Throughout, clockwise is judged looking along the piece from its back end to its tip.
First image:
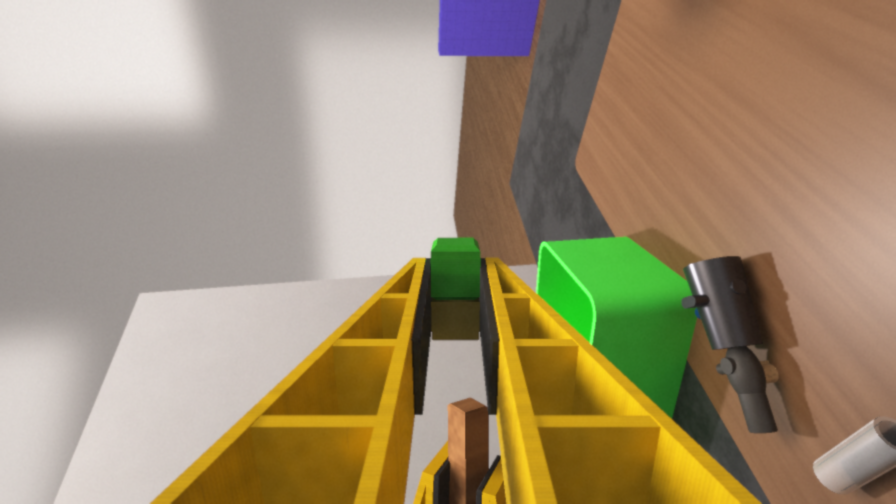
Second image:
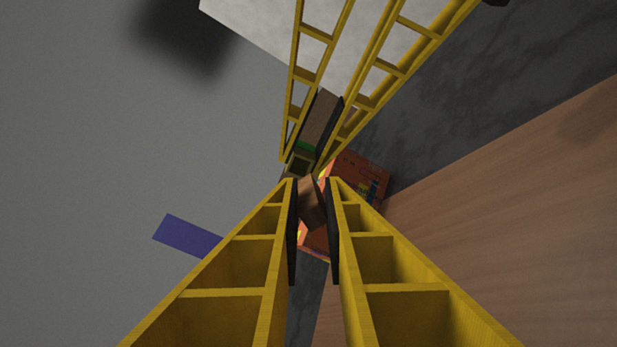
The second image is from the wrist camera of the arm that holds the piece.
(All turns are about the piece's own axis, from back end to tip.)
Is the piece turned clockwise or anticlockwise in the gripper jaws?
anticlockwise
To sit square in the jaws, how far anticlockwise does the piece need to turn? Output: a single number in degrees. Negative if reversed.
-31
